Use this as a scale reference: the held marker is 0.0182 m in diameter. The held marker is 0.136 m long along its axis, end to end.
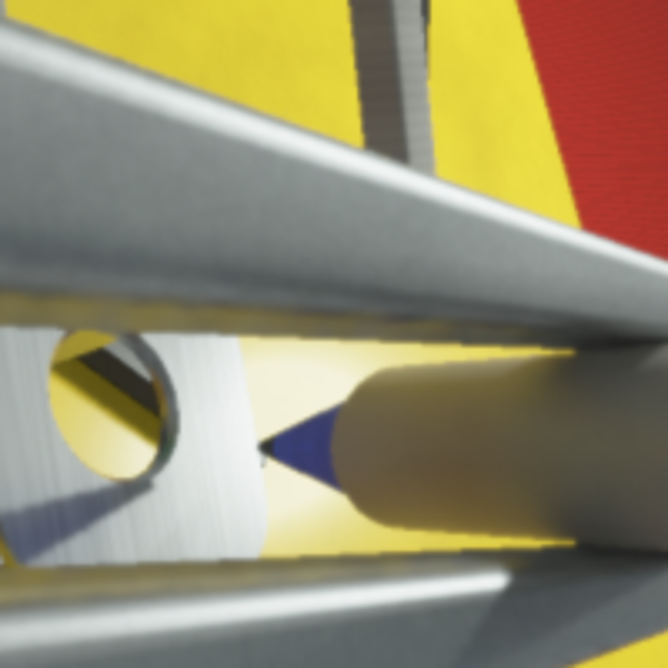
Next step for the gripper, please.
Swing the held marker's back end 7° up in the image and 26° away from the camera, pivoting on its leading end. Shift the held marker 10.9 mm up in the image and 14.2 mm toward the camera. Then push it straight in.
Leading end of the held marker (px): [262, 447]
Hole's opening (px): [117, 400]
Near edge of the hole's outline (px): [60, 416]
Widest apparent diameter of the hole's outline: 156 px
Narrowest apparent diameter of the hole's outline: 111 px
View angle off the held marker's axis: 26°
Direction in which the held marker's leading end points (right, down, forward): [-0.63, 0.00, 0.77]
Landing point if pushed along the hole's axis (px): [222, 459]
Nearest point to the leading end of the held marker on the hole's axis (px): [158, 386]
